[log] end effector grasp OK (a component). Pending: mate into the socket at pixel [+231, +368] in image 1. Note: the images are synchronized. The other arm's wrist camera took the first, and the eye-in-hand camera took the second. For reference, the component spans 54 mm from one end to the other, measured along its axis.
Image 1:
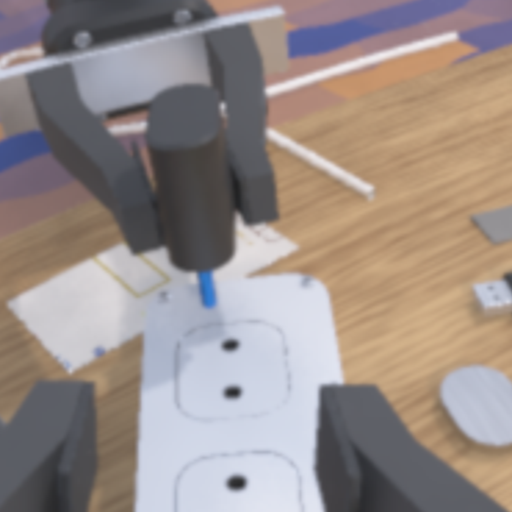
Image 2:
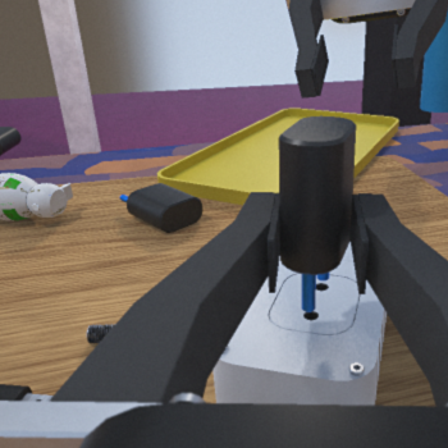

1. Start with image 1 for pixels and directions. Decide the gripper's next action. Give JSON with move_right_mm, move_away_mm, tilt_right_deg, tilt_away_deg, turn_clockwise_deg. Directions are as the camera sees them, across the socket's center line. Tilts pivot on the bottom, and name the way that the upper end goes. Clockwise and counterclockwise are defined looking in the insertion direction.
{"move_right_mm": 2.2, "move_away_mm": -18.8, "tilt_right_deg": 0, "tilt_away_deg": 1, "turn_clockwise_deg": -3}

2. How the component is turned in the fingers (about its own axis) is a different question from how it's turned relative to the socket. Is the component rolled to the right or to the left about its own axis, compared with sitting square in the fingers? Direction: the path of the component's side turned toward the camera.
Left
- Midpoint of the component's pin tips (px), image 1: (210, 282)
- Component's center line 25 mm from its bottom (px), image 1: (198, 209)
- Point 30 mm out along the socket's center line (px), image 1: (219, 282)
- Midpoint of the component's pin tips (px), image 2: (316, 293)
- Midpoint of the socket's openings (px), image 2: (316, 300)
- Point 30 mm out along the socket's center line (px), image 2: (317, 228)
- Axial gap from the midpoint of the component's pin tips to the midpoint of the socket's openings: 16 mm
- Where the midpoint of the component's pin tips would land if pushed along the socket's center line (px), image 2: (315, 332)
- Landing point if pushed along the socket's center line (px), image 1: (217, 325)
